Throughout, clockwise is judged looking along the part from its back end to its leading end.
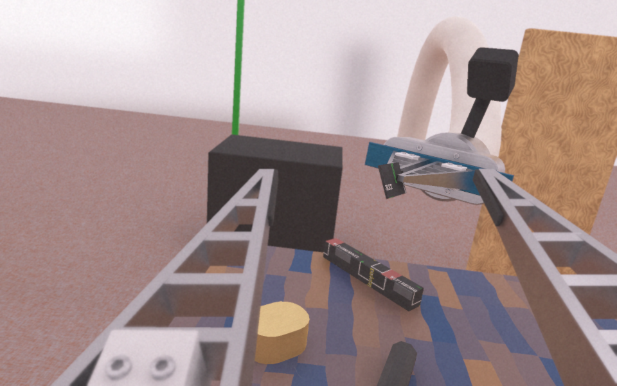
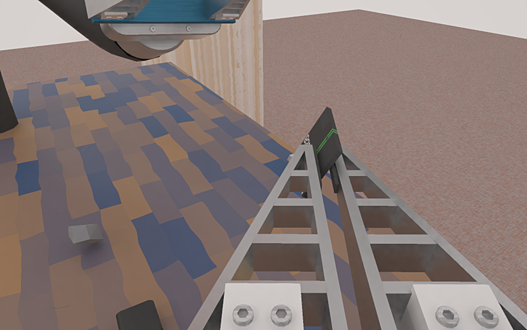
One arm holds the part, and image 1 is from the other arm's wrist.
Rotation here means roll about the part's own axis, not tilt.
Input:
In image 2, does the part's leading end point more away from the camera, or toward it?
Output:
away

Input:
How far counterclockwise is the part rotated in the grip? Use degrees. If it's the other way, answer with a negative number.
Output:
-28

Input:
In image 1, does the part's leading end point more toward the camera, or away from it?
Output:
toward

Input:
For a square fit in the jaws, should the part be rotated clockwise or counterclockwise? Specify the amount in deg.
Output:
28 deg counterclockwise
